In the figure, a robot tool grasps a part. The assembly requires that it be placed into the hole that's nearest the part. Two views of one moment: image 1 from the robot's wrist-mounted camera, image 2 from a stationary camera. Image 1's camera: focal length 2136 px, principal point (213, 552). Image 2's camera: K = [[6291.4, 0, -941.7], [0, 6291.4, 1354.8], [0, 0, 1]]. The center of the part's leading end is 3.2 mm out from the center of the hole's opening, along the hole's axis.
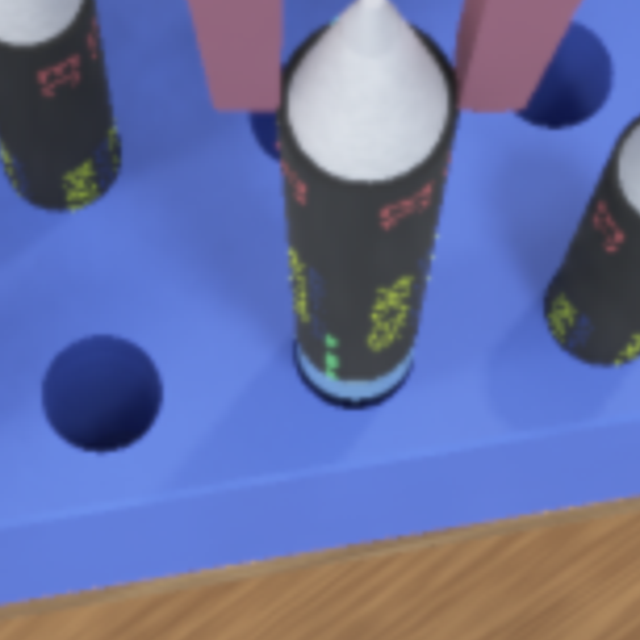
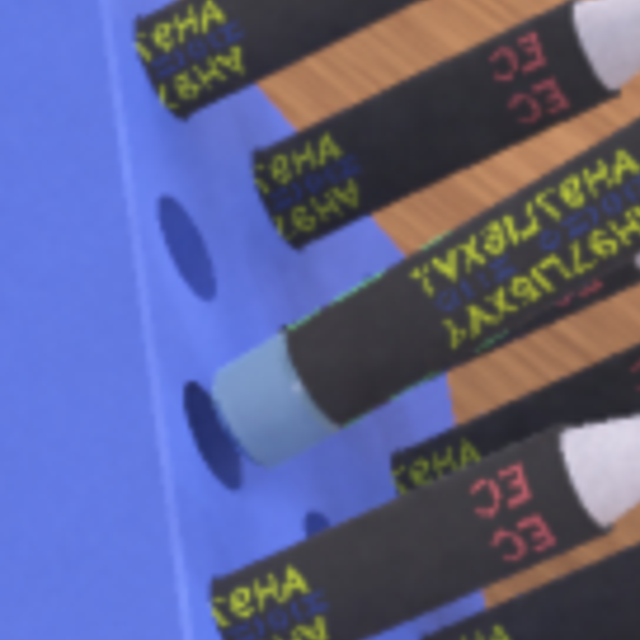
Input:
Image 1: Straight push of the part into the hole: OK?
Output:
No. Tilt the part's tail end 6° to the far side, pivoting on its leading end. Then slide it straight in.
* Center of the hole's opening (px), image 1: (353, 350)
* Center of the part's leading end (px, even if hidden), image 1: (355, 342)
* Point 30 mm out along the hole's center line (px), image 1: (370, 255)
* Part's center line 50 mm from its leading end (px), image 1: (361, 217)
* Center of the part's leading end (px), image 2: (239, 423)
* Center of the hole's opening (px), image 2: (212, 436)
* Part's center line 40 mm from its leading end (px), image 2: (568, 228)
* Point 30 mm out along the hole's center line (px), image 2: (471, 316)
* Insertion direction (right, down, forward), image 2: [-0.79, 0.33, 0.51]
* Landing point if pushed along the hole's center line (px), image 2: (213, 436)
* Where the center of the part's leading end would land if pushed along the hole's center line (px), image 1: (353, 350)

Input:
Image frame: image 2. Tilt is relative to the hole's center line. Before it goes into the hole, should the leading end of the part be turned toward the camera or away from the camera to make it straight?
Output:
toward

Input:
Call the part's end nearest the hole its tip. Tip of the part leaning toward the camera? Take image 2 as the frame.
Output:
No

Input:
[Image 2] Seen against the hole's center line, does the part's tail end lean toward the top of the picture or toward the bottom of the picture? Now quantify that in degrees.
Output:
Up, 6°

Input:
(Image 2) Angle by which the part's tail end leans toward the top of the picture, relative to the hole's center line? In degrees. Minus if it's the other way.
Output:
6
